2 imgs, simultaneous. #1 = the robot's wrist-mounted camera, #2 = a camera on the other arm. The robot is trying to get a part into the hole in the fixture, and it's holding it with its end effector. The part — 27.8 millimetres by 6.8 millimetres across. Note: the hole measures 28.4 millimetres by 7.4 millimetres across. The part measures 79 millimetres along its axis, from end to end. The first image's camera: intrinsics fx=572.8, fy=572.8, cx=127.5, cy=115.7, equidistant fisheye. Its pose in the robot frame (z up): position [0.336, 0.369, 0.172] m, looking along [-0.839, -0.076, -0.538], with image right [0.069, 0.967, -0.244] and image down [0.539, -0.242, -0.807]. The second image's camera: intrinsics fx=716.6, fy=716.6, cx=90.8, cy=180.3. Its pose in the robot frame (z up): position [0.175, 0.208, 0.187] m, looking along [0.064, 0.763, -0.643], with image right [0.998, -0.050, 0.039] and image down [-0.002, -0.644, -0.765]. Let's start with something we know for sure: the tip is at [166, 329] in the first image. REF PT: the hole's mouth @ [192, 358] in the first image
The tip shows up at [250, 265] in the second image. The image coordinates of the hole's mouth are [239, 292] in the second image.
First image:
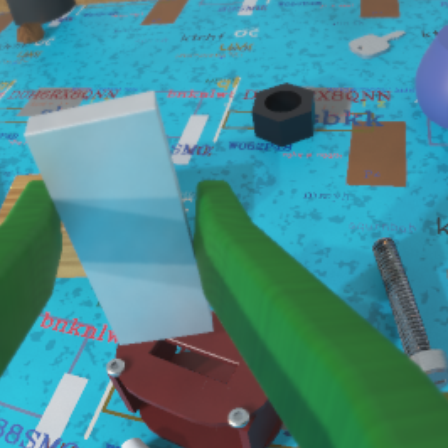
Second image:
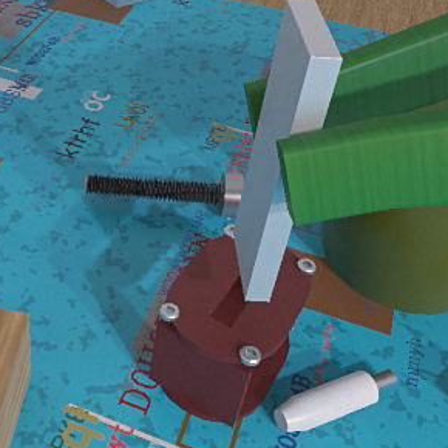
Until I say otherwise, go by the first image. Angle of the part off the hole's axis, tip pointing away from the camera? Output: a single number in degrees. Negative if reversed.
0.0

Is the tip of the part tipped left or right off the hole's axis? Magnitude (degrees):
0.0°

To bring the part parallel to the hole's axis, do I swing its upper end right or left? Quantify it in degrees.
0.0°

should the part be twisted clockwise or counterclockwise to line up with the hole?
clockwise

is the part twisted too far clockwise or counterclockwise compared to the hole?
counterclockwise

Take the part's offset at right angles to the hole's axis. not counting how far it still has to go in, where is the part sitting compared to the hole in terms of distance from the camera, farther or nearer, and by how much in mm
farther, 1.6 mm

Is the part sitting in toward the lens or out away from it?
out
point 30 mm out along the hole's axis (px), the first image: [175, 304]
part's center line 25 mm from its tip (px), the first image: [147, 277]
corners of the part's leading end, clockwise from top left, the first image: [120, 326], [211, 313], [213, 331], [120, 345]
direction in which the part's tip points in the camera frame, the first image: [0.24, 0.81, 0.54]
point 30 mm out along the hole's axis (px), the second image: [257, 224]
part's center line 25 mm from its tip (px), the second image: [266, 203]
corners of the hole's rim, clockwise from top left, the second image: [247, 261], [268, 271], [230, 326], [208, 315]
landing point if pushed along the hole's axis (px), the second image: [239, 304]
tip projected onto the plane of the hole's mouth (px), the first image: [177, 359]

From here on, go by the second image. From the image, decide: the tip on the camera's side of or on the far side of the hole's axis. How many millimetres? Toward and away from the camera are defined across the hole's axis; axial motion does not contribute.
4.9 mm to the camera's side

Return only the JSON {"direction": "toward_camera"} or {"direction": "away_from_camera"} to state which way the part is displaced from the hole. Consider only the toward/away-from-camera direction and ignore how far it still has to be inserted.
{"direction": "toward_camera"}
